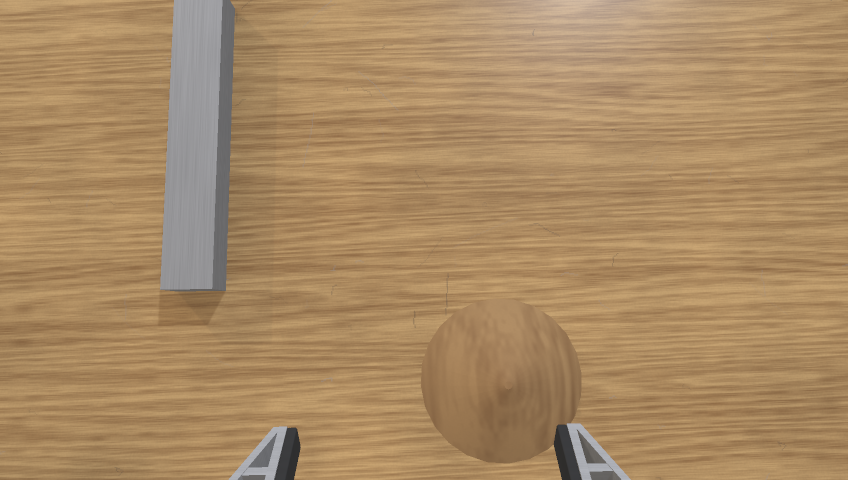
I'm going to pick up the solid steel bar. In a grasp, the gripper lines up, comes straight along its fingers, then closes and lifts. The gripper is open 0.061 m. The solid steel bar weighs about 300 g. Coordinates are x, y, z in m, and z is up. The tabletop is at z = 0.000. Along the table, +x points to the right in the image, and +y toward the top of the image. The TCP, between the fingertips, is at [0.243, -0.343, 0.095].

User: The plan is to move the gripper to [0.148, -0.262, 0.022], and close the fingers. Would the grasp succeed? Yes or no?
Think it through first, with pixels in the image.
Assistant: Open fingertips: [100, 180] and [258, 178]
Their height above the table: 0.022 m
Way in: clear.
Between the pads: nothing. They close 0.006 m short of it.
Answer: No

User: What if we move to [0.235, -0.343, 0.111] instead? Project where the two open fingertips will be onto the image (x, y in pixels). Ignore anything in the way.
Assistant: [245, 453] and [536, 449]

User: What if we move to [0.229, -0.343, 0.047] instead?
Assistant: [287, 405] and [476, 403]

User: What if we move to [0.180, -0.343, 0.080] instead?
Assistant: [74, 424] and [304, 422]

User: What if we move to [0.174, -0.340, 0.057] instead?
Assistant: [101, 401] and [300, 399]

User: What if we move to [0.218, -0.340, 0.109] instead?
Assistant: [166, 436] and [449, 433]

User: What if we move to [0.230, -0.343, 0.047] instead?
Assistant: [290, 405] and [479, 403]
